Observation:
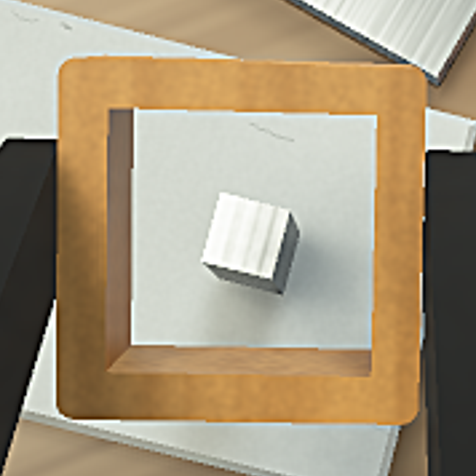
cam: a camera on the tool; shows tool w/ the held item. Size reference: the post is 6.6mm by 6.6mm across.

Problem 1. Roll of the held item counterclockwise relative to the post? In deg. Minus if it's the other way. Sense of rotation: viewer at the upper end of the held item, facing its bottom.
13.3

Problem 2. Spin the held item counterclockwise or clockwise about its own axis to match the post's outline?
clockwise

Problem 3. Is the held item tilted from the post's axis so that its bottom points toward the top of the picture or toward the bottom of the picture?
up

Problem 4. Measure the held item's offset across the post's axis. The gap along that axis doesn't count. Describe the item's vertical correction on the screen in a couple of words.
Move it up

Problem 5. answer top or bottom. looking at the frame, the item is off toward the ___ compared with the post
bottom

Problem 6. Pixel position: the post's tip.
(246, 235)

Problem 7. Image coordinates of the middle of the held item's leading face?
(255, 226)

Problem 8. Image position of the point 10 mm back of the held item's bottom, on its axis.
(243, 241)

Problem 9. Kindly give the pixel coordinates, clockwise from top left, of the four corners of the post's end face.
(220, 192), (290, 210), (271, 279), (201, 261)

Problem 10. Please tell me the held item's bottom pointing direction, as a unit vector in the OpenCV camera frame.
[-0.08, -0.10, 0.99]

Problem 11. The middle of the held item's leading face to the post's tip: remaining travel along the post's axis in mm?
Unclear when looking along the axis: probably 22 to 42 mm. A look from the side would help.

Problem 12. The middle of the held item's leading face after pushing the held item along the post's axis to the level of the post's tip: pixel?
(283, 270)
